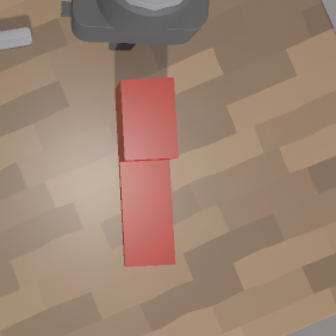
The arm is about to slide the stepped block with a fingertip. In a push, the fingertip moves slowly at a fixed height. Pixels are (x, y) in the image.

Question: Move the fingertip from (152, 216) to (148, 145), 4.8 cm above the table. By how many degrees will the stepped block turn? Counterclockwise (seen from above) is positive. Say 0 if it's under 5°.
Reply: 0

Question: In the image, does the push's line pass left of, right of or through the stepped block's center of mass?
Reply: Through it

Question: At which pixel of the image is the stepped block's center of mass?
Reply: (145, 143)

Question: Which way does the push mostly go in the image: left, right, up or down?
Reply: up
